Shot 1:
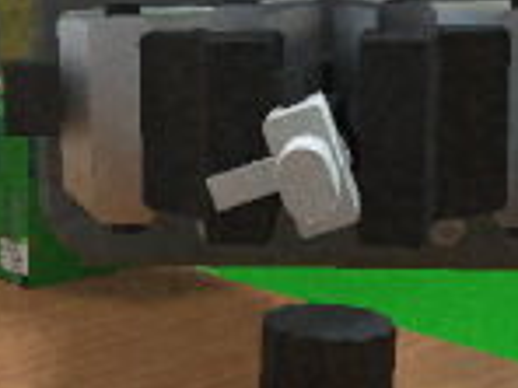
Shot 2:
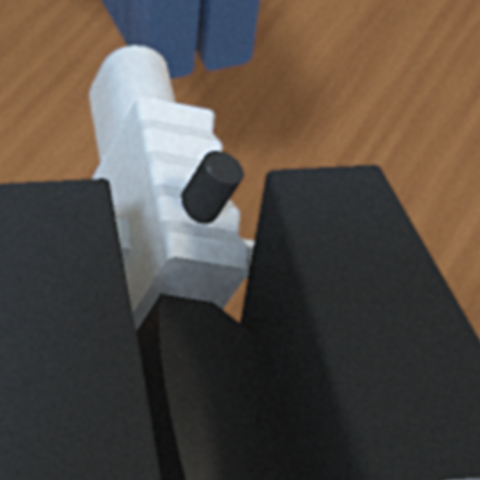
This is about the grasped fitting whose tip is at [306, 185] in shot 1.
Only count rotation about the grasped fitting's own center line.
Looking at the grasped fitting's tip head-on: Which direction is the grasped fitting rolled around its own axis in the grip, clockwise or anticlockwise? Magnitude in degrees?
anticlockwise, 19°
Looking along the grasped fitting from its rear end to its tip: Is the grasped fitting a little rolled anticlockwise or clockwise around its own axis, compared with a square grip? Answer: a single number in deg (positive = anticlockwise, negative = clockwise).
-19
